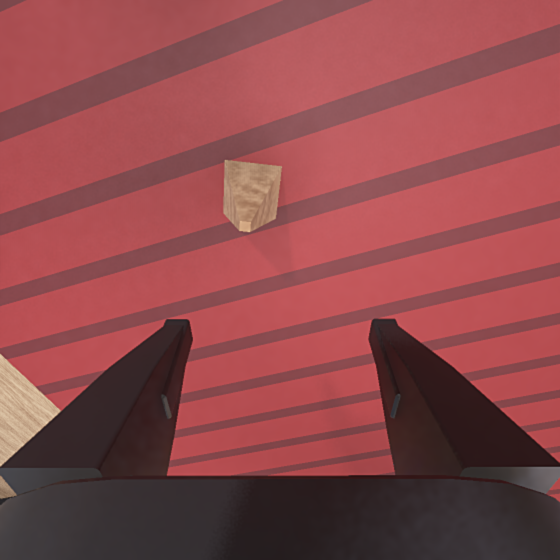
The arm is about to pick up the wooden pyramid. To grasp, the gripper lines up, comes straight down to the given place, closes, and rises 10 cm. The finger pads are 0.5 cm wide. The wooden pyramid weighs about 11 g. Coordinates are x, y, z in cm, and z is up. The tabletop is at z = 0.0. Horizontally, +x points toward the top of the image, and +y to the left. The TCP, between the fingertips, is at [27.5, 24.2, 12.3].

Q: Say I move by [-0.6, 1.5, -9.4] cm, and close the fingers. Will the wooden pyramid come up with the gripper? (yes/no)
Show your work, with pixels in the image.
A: Open fingertips: [202, 210] and [299, 210]
Their height above the table: 2.9 cm
Way in: clear.
The fingers overlap it by 1.7 cm from their tips.
Width at the pads: 1.5 cm
Once gripped, the pads press on it about 15° from head-on.
Weight: about 11 g
Center of mass: [249, 199], 0.1 cm horizontally from the middle of where it's gripped
The pads can hold that.
Answer: yes
